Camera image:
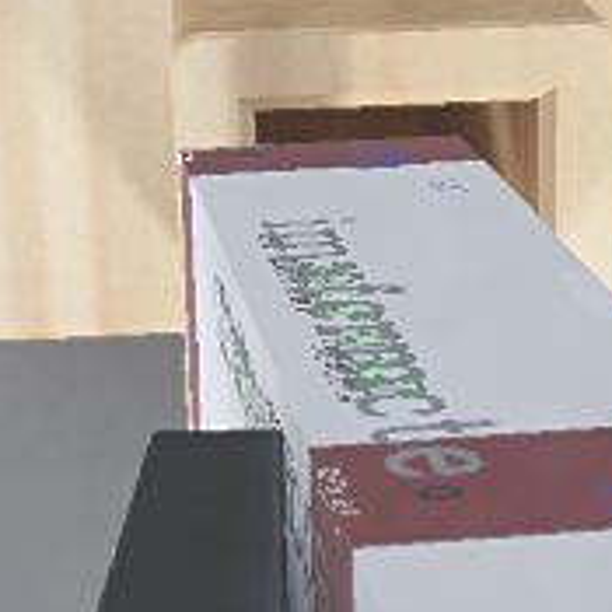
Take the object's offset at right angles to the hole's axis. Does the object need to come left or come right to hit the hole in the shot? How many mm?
Right, 5.4 mm

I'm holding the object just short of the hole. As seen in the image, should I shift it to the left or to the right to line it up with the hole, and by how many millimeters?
To the right, 5.4 mm

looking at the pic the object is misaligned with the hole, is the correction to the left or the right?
to the right

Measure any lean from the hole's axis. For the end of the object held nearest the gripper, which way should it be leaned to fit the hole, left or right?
left
